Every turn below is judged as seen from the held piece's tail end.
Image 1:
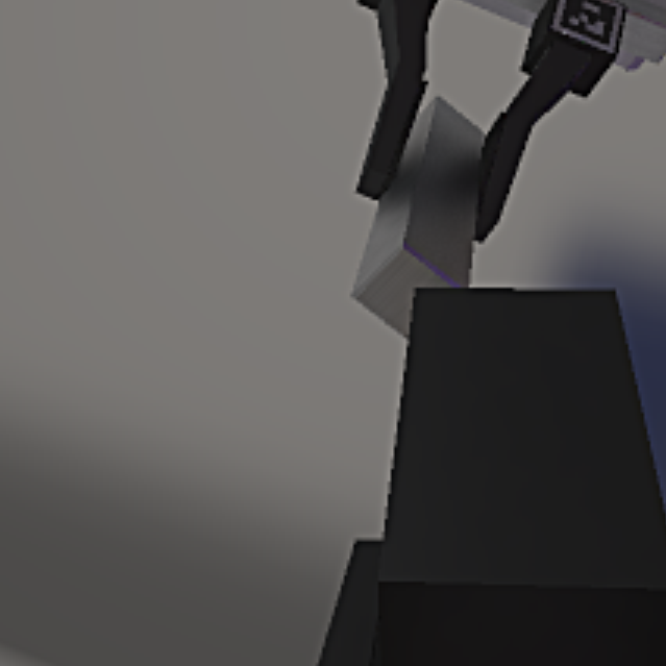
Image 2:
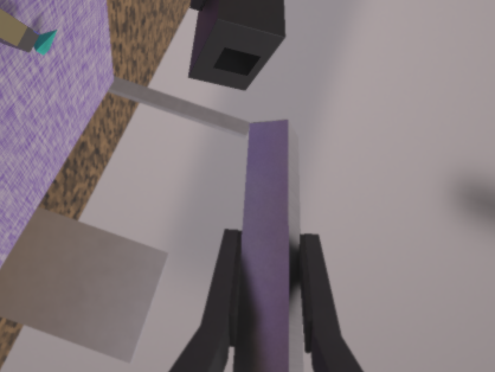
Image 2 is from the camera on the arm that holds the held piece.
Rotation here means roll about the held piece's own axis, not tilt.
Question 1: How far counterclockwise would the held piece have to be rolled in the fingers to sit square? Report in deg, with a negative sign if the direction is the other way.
-17
